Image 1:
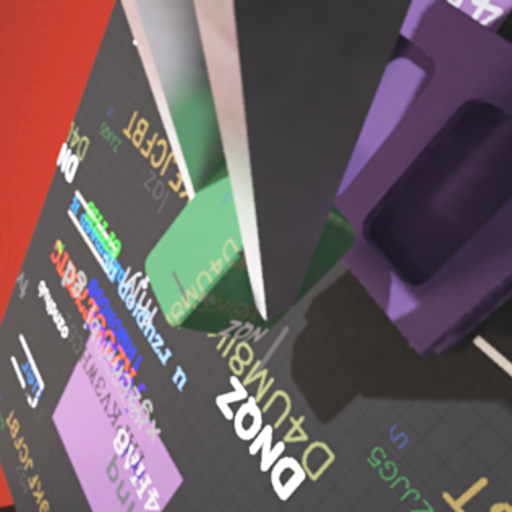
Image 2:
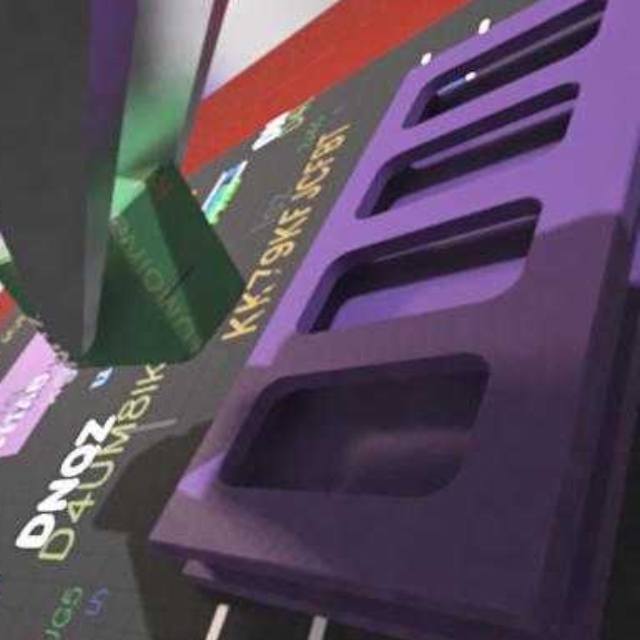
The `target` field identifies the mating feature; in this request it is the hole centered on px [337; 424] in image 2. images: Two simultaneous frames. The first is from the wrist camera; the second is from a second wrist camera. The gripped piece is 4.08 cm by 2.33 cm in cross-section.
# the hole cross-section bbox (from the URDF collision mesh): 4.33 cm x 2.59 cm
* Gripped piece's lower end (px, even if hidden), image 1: (283, 265)
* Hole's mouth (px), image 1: (442, 195)
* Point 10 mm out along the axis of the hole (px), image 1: (424, 187)
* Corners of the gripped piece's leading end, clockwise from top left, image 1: (314, 183), (359, 238), (254, 345), (222, 287)
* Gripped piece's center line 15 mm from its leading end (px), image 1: (245, 250)
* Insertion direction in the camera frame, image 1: [0.70, 0.02, 0.71]
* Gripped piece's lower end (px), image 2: (150, 330)
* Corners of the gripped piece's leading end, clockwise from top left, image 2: (119, 306), (251, 284), (192, 362), (64, 368)
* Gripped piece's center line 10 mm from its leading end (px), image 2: (124, 291)
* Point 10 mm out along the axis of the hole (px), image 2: (302, 384)
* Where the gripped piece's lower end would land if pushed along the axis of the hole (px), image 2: (211, 395)
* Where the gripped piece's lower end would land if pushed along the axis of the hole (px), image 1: (329, 272)
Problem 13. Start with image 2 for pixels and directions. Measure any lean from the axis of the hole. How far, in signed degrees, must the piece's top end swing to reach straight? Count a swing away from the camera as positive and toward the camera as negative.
+2°
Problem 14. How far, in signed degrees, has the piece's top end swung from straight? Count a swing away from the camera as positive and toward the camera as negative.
-2°
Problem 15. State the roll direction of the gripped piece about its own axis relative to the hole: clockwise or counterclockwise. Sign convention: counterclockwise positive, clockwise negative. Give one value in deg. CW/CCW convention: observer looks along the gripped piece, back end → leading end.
0
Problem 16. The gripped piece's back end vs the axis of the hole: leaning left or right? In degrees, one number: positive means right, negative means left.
8
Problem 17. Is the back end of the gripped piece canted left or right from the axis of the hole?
Right
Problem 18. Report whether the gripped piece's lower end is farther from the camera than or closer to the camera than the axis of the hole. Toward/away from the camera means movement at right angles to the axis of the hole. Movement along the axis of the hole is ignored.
Farther
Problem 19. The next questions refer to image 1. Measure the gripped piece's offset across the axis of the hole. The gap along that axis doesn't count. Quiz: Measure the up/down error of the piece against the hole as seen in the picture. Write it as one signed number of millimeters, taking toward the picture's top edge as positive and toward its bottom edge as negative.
-27.1 mm
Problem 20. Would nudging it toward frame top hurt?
No
